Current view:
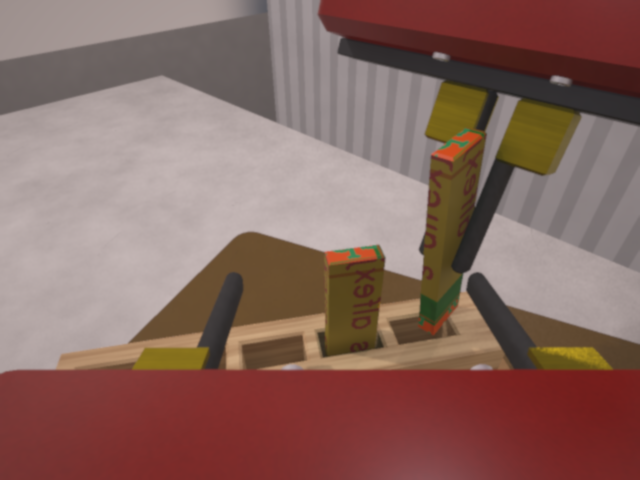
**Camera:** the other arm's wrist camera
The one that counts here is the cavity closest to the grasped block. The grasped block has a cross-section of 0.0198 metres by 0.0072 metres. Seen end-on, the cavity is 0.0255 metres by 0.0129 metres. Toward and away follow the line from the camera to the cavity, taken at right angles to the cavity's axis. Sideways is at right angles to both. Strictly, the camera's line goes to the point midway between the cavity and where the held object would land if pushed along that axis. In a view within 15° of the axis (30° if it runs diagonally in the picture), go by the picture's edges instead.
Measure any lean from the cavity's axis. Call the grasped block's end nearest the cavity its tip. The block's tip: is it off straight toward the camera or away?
Away, by 4°.

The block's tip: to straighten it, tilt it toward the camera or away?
Toward, by 4°.

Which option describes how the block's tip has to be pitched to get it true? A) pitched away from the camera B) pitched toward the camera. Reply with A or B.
B

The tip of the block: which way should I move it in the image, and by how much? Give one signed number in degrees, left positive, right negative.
5°

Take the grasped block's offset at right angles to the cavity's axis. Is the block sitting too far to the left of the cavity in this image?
No

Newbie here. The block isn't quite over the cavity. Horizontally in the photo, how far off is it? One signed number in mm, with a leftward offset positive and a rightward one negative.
-5.3 mm

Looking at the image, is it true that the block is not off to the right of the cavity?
No

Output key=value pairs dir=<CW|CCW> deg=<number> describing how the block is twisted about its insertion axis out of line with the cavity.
dir=CCW deg=36

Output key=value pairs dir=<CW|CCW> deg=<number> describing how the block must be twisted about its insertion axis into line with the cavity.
dir=CW deg=36

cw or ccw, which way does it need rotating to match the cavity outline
cw

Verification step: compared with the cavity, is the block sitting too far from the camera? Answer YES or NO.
YES

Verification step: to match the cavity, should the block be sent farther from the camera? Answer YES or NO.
NO
